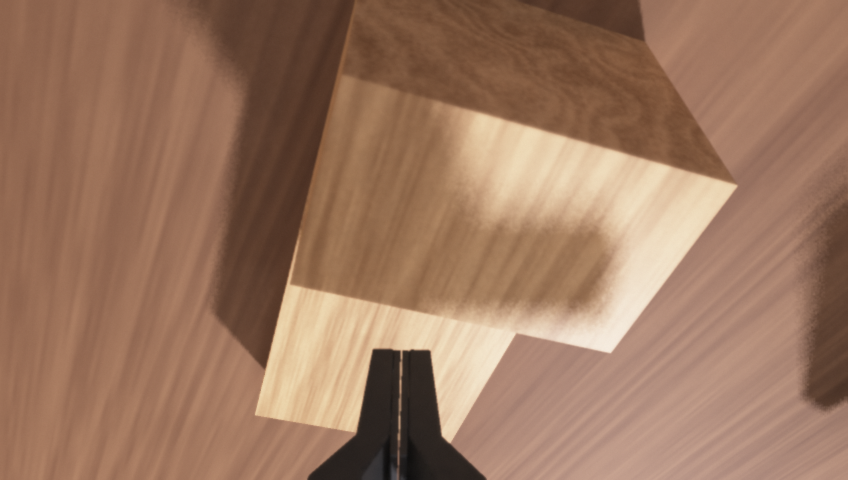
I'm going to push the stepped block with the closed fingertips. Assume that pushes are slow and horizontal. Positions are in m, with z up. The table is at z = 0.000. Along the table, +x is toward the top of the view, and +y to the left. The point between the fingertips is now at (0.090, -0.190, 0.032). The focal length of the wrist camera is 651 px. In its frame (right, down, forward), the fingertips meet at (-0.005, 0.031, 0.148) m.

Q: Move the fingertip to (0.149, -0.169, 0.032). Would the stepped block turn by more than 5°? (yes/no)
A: yes

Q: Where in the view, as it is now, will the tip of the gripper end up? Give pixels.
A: (267, 159)

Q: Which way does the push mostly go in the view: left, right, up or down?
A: up

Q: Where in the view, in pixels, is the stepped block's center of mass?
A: (439, 233)
